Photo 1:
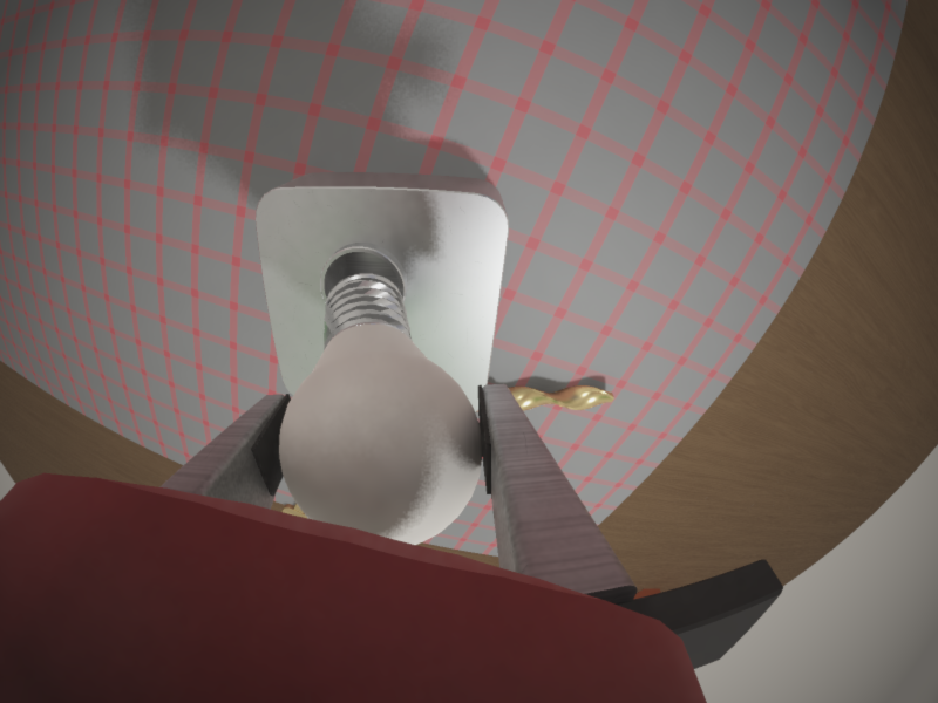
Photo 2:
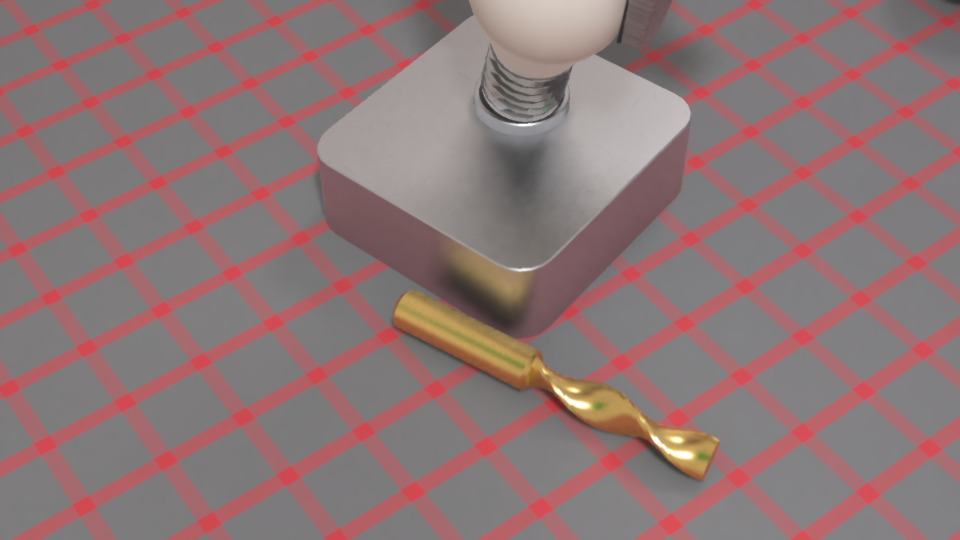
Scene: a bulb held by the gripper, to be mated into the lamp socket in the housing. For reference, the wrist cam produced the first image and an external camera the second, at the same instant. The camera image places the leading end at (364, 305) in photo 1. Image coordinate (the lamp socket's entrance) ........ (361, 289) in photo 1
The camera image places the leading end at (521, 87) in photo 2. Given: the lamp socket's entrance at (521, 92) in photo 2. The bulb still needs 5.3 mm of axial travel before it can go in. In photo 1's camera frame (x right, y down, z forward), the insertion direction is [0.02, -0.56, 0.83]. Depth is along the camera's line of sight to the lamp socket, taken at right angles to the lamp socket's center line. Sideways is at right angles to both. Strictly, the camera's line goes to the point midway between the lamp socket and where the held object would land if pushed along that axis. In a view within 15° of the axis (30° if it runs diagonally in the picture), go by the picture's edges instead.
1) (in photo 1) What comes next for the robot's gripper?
Tilt the bulb's tail end 19 degrees left, pivoting on its leading end. Move the bulb 3.4 mm left and 1.6 mm toward the camera. Then guide it straight in.
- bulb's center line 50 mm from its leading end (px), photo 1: (378, 431)
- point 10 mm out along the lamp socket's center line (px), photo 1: (353, 302)
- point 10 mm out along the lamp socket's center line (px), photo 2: (522, 67)
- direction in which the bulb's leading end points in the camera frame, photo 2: [-0.12, 0.41, 0.90]
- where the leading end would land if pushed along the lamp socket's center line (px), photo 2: (521, 100)
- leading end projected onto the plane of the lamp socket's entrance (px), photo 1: (368, 297)
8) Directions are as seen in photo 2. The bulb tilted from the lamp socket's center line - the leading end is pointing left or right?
left
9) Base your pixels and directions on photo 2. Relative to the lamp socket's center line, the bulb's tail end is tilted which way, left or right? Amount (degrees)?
right, 8 degrees
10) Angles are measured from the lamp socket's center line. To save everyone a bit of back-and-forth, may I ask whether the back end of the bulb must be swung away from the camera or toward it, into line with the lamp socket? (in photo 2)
Away
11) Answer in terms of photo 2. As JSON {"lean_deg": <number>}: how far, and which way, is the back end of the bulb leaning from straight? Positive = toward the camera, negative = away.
{"lean_deg": 17}
